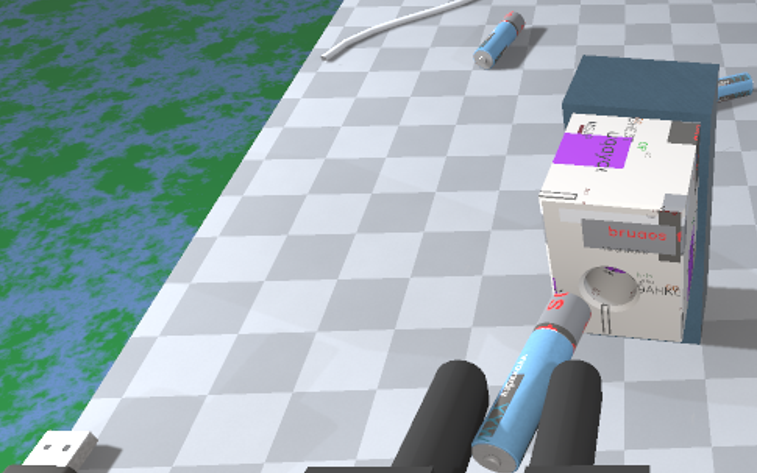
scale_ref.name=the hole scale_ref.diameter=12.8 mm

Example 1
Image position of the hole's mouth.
[609, 289]
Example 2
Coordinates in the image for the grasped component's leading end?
[570, 307]
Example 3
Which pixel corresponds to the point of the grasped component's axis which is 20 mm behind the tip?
[539, 369]
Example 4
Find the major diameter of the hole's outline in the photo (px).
54 px
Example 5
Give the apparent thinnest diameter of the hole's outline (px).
38 px
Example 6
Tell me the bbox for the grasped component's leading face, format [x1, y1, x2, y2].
[550, 291, 591, 322]
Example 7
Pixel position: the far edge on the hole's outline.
[604, 307]
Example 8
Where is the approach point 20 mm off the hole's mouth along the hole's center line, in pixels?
[592, 352]
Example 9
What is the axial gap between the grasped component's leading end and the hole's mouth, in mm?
4.1 mm
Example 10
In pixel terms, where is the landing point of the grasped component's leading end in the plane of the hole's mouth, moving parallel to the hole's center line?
[574, 295]
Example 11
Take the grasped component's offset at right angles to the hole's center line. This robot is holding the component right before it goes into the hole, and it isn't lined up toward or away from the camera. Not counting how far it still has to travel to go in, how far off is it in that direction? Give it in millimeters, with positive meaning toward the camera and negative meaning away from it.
-5.2 mm
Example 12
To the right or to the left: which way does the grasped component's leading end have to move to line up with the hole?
right
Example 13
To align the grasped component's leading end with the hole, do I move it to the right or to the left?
right
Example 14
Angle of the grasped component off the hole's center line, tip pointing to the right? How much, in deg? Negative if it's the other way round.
8
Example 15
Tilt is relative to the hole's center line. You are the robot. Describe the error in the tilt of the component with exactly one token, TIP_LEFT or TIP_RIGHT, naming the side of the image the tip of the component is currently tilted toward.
TIP_RIGHT
